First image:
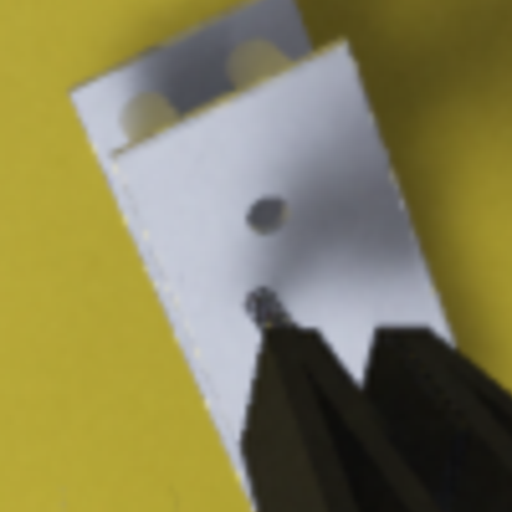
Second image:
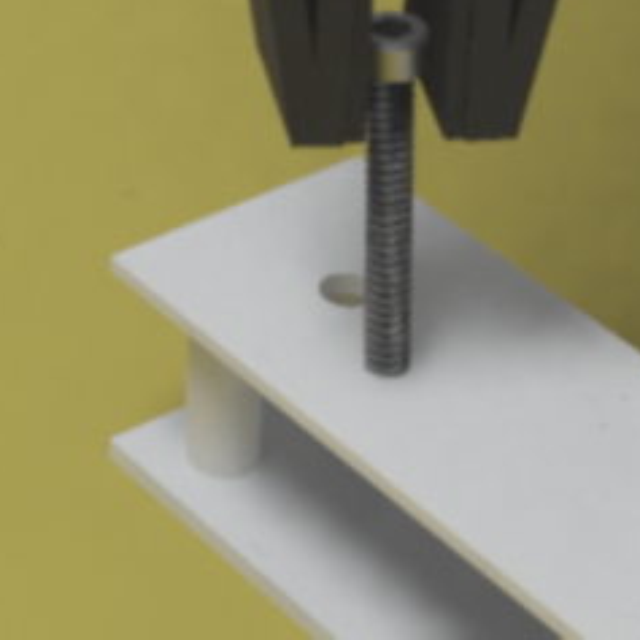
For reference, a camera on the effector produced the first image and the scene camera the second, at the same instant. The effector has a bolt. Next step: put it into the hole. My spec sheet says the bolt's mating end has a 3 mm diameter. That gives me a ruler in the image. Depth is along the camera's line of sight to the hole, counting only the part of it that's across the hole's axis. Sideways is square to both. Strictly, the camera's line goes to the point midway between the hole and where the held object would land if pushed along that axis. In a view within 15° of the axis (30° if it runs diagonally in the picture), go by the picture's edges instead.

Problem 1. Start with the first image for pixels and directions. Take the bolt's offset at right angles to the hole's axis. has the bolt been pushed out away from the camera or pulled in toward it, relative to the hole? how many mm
pushed out away from the camera, 7 mm
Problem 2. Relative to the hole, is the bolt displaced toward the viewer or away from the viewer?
Away from the viewer
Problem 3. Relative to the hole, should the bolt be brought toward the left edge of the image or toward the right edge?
It should be brought toward the right edge.
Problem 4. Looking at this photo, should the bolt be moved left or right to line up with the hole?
It should be moved right.
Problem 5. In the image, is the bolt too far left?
Yes
